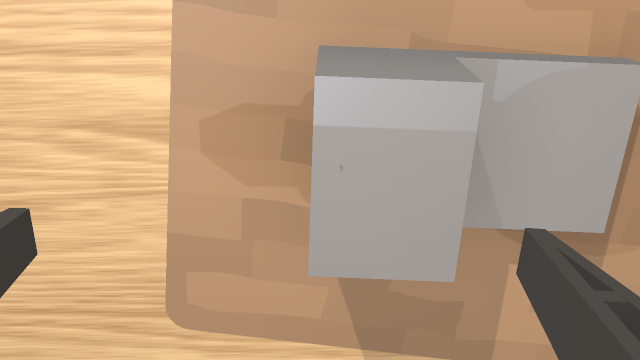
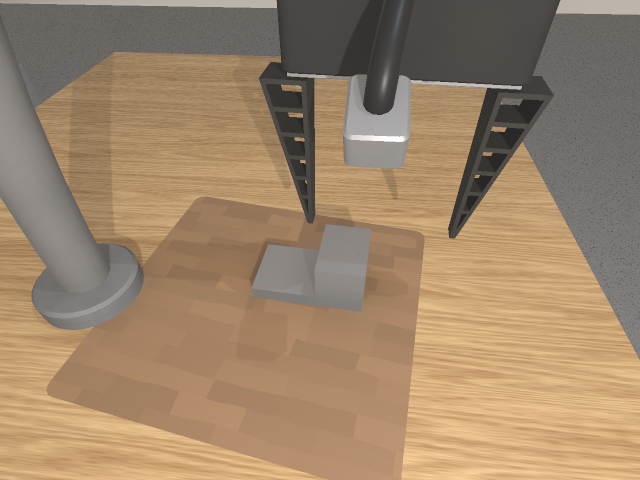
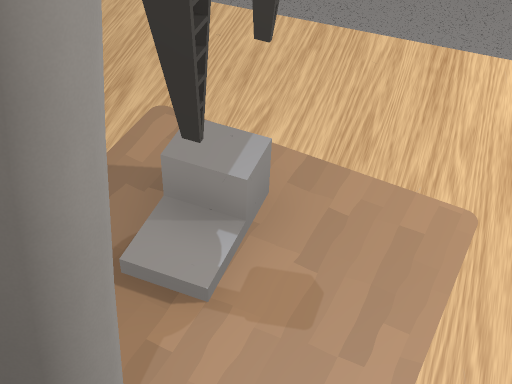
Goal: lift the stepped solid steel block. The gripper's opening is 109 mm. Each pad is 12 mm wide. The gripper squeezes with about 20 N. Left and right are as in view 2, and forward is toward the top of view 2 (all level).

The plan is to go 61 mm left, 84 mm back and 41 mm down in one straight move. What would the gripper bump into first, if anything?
Nothing
